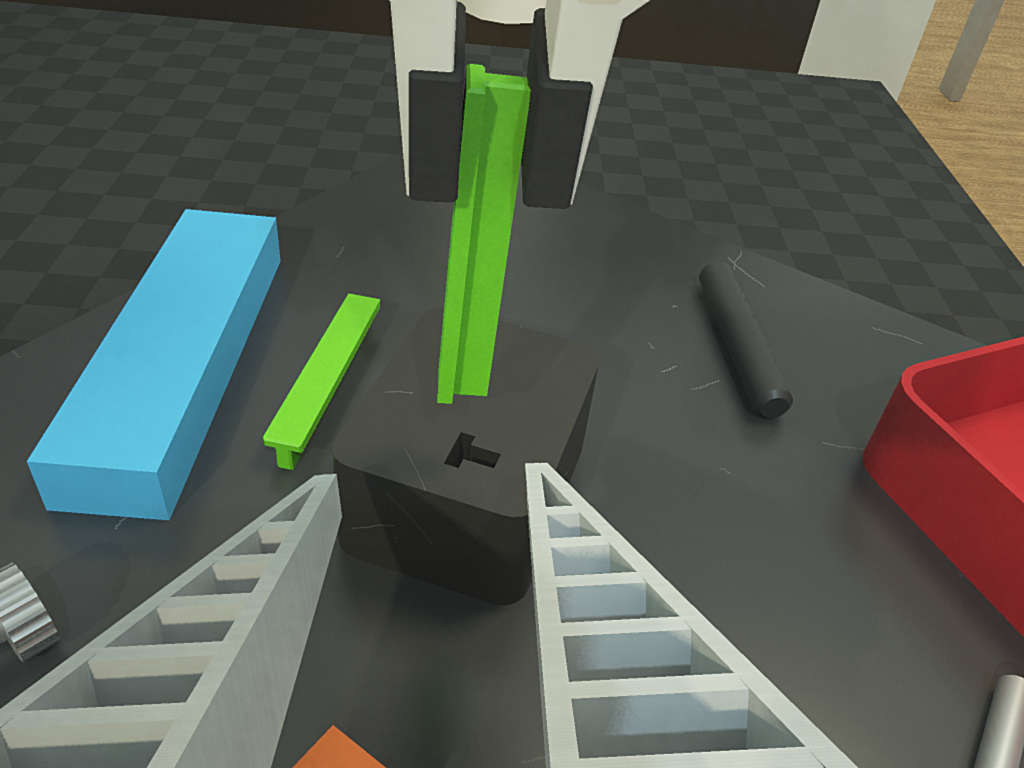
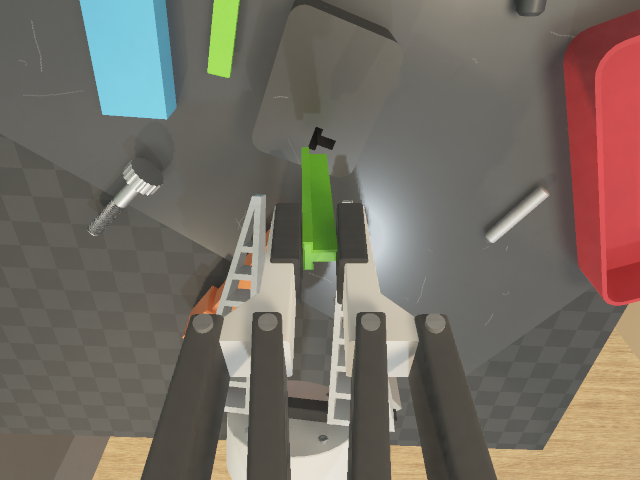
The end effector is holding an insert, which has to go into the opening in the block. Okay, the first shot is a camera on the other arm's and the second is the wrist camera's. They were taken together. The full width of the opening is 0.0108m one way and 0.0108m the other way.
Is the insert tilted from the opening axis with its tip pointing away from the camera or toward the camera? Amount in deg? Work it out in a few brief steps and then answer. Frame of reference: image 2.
Tip at (314, 158)
50 mm back along its center line: (318, 224)
If it were straight, that would be at (312, 222)
The difference has a component of 2.6 px away from the camera
At about 2.64 px/mm, that's 2.6 / 2.64 = 1.0 mm
Its tail end leans asin(1.0 / 50) = 1° that way, so its tip points toward the camera
Answer: toward, 1 deg
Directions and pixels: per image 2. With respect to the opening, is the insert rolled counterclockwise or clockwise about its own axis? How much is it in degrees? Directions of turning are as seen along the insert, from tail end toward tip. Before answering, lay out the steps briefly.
Across its tip, its midline runs from (303, 158) to (325, 157)
Matched to the opening, that would run from (303, 154) to (324, 161)
So it's rolled about 21° counterclockwise
Answer: counterclockwise, 21 deg
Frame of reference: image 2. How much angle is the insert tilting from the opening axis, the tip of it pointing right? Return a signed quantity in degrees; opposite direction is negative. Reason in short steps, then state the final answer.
Tip at (314, 158)
50 mm back along its center line: (318, 224)
If it were straight, that would be at (312, 222)
The difference has a component of 6.0 px right
At about 3.12 px/mm, that's 6.0 / 3.12 = 1.9 mm
Its tail end leans asin(1.9 / 50) = 2° that way, so its tip points left
Answer: -2
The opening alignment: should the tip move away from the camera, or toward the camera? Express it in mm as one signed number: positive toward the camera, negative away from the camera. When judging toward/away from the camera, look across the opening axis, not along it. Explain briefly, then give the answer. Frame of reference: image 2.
Image 2: tip at (314, 158), opening at (322, 141)
Image 1: tip at (462, 389), opening at (474, 454)
Let g be the gap along the axis, d the offset away from image 2's camera, and s the offset to the right in image 2
s ≈ -3.7 mm
In image 2 it looks 6.6 mm out along the axis: 0.37 g + 0.93 d + 0.02 s = 6.6
In image 1 it looks 13.2 mm out along the axis: 0.7 g - 0.72 d + 0.04 s = 13.2
Solving: g = 18.8 mm, d = -0.3 mm
Answer: -0.3
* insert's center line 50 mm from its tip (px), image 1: (487, 174)
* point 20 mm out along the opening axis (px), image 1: (480, 387)
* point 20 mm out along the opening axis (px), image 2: (323, 160)
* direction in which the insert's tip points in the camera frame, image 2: [-0.04, -0.58, 0.82]
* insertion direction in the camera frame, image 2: [0.00, -0.56, 0.83]
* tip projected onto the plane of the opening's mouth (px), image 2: (314, 140)
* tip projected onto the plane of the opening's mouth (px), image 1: (458, 452)
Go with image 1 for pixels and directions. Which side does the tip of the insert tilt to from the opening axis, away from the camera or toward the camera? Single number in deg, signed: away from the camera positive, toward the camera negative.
+1
